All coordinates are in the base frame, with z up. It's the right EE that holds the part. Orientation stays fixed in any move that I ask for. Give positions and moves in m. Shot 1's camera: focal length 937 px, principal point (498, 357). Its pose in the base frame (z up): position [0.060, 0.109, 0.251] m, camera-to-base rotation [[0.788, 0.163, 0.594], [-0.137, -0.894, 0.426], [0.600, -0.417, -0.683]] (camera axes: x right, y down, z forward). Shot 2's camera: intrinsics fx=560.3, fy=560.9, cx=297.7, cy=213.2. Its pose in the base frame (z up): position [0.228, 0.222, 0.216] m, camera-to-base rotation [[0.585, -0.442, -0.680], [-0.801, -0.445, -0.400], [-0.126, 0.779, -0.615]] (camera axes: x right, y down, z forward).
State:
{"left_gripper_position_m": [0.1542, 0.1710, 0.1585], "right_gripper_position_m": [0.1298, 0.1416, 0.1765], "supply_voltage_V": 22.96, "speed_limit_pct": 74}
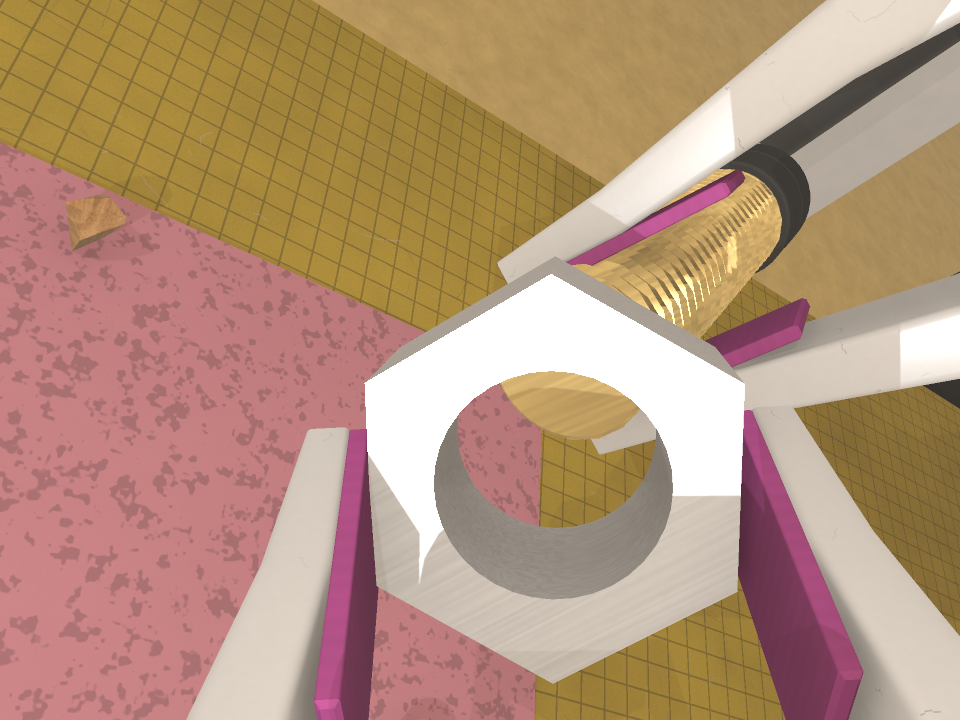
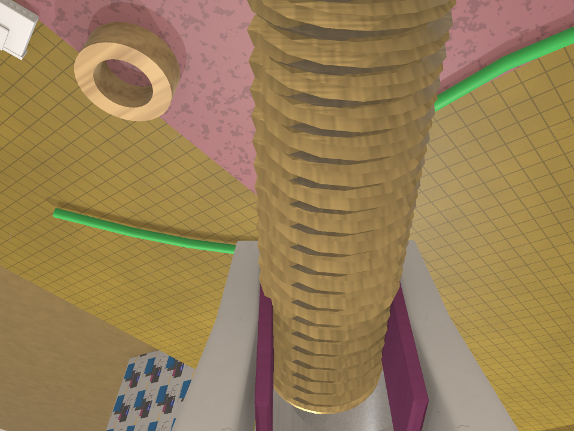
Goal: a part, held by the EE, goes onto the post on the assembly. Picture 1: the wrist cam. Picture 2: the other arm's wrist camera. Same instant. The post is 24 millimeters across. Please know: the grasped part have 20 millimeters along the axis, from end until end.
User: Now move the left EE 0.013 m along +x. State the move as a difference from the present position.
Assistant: [0.0130, 0.0000, 0.0000]
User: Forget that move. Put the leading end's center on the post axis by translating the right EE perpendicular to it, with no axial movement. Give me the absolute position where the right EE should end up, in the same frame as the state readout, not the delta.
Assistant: [0.1263, 0.1464, 0.1770]
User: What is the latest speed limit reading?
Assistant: 74%
